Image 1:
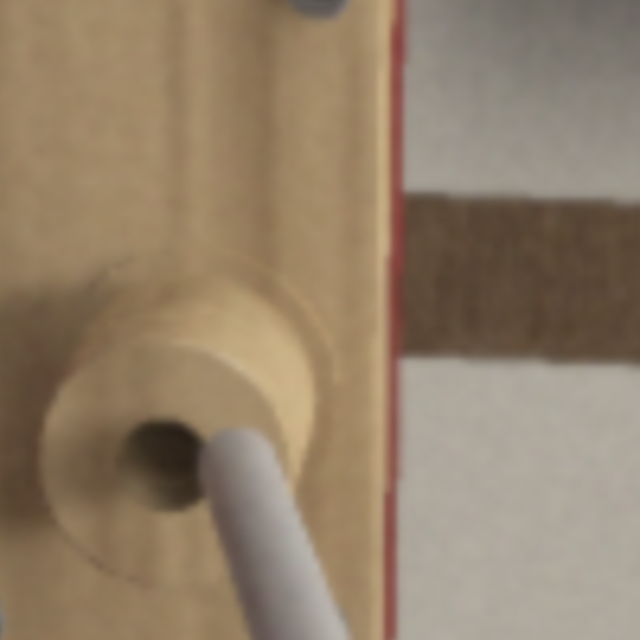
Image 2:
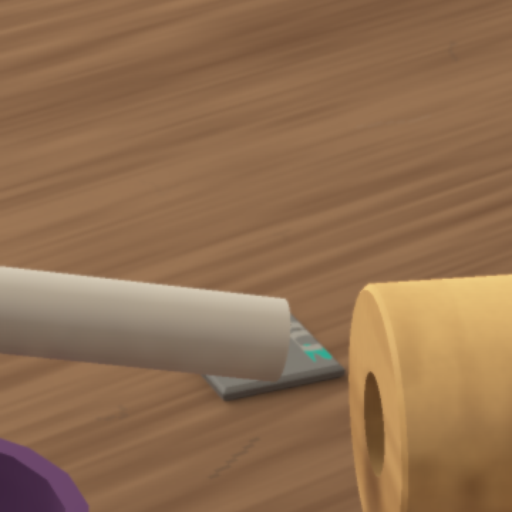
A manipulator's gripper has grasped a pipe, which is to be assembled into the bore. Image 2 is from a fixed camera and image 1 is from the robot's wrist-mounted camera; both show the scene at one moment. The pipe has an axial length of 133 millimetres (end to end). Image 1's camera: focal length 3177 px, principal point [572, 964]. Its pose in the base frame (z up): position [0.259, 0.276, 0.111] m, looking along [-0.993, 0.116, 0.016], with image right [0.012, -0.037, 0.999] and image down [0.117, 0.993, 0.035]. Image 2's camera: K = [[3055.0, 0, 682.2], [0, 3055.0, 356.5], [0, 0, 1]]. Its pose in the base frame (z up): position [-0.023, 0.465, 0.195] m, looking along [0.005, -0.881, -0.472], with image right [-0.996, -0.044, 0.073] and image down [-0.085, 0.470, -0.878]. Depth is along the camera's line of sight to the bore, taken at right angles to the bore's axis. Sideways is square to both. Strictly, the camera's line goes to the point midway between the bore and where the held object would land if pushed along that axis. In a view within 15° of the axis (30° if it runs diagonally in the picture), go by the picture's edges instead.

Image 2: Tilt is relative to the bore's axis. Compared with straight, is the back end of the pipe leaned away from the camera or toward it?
Toward the camera
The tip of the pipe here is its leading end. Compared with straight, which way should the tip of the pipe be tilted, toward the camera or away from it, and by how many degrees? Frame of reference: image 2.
Toward the camera, 6°
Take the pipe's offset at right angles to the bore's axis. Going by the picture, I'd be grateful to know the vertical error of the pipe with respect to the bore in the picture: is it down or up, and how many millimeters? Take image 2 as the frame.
Up, 6.7 mm
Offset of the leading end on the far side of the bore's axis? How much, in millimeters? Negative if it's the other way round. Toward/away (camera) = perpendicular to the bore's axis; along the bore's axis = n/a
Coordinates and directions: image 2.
-1.1
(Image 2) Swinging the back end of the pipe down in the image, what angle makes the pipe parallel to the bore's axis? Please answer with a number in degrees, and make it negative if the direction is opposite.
10
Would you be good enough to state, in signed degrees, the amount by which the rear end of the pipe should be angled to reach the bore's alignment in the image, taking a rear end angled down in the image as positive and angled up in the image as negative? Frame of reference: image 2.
+10°
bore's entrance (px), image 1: [165, 466]
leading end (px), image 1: [236, 465]
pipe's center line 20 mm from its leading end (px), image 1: [265, 546]
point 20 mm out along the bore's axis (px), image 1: [134, 543]
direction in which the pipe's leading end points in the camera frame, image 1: [-0.20, -0.43, 0.88]
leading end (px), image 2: [279, 340]
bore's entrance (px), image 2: [374, 424]
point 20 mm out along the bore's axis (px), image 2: [103, 445]
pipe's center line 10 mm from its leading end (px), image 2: [144, 325]
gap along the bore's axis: 6.8 mm
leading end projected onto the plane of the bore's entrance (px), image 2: [370, 333]
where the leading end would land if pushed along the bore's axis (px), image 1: [244, 441]
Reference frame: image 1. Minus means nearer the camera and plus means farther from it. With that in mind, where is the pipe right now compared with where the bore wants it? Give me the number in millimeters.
-4.4 mm
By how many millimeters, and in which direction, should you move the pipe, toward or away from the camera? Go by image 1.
4.4 mm away from the camera
